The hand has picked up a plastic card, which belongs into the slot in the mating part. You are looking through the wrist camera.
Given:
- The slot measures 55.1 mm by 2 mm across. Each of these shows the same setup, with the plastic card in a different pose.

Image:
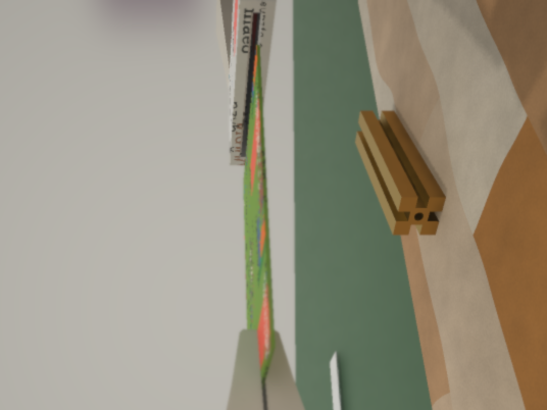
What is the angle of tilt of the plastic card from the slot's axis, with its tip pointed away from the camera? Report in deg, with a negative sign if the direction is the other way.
0
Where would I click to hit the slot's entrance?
(249, 96)
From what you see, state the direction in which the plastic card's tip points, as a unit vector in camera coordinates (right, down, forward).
[0.00, -0.89, 0.46]

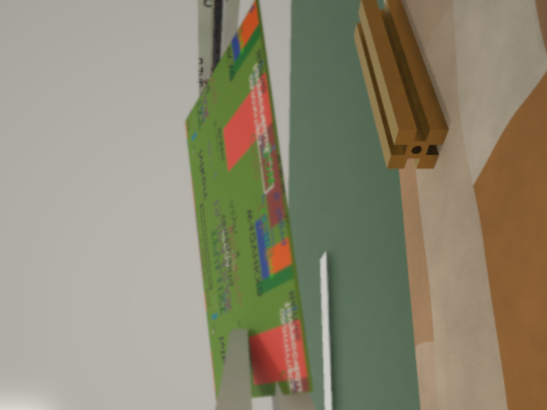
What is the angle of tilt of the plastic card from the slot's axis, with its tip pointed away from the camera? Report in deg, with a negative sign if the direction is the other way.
-4
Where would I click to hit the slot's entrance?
(216, 52)
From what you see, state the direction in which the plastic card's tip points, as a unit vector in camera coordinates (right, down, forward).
[-0.11, -0.98, 0.16]

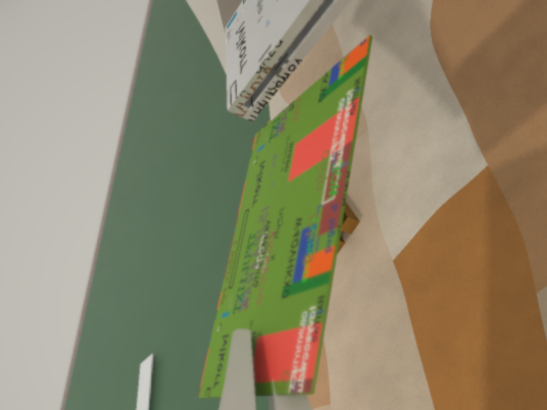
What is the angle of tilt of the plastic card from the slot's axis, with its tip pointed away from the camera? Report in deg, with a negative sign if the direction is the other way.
-10
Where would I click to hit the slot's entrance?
(299, 40)
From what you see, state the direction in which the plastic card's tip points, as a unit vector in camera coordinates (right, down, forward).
[0.21, -0.94, 0.27]

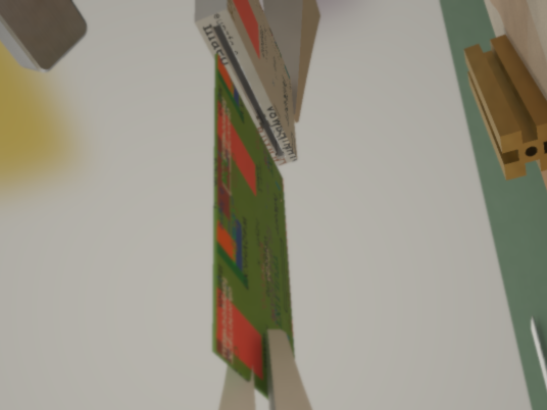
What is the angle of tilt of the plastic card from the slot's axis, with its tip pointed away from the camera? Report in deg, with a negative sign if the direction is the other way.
0
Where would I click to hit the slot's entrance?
(252, 100)
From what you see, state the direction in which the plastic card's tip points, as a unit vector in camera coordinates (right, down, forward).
[0.00, -0.88, 0.47]

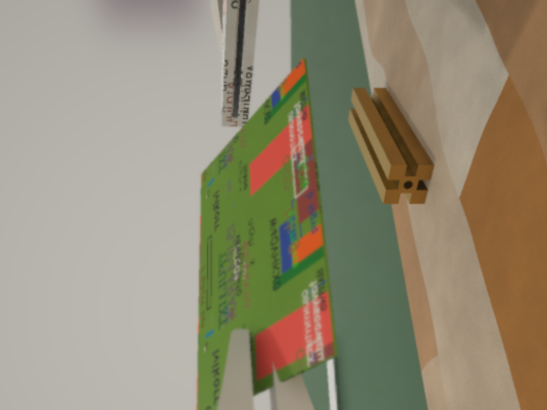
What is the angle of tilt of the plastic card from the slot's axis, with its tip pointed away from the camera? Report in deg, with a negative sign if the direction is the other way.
0
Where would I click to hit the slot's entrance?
(239, 53)
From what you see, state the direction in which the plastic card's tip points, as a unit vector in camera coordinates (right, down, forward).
[0.00, -0.89, 0.46]

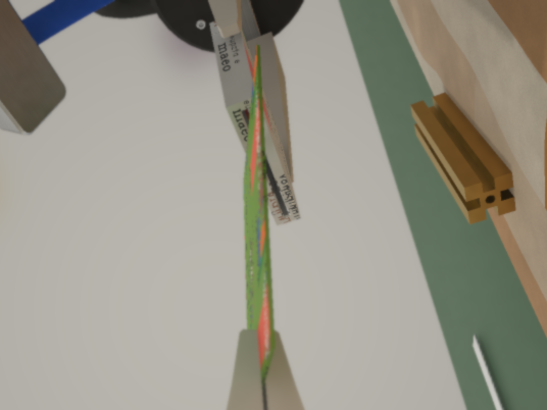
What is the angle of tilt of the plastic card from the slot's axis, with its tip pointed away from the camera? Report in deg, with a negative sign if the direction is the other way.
-1
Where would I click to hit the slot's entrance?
(268, 170)
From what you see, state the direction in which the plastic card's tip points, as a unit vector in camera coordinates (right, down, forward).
[0.00, -0.89, 0.46]

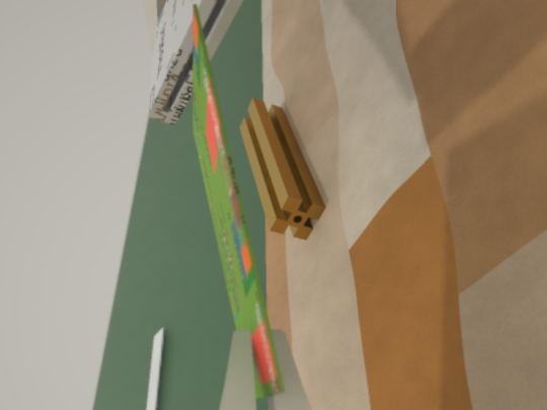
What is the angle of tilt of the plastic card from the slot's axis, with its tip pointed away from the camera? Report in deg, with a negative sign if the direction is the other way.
-13
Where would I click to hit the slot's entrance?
(198, 48)
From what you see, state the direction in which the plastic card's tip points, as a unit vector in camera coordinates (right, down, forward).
[-0.20, -0.96, 0.17]

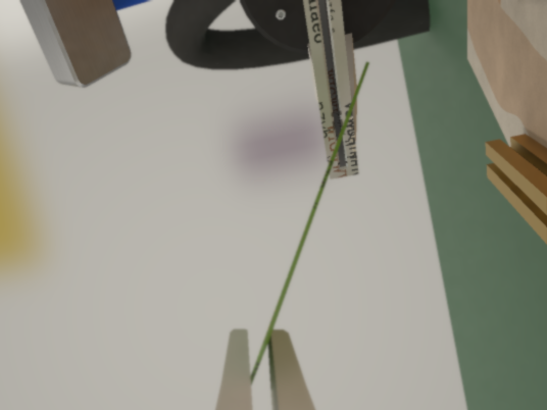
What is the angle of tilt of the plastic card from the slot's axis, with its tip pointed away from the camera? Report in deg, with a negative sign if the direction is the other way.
-6
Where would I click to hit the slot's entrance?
(333, 92)
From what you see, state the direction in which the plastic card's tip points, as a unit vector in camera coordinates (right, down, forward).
[0.35, -0.82, 0.45]
